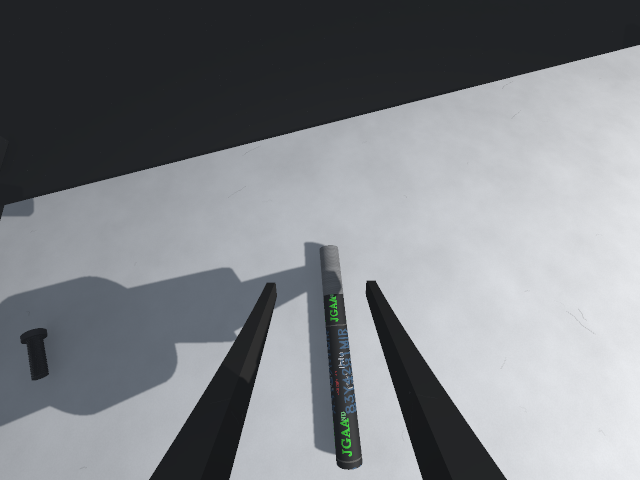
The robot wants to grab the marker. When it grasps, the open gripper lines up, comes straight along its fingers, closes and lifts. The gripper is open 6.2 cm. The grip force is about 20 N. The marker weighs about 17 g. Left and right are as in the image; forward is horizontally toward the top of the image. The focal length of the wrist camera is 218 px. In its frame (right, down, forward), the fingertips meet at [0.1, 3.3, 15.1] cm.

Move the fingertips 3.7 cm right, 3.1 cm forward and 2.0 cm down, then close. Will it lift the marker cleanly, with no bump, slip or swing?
No
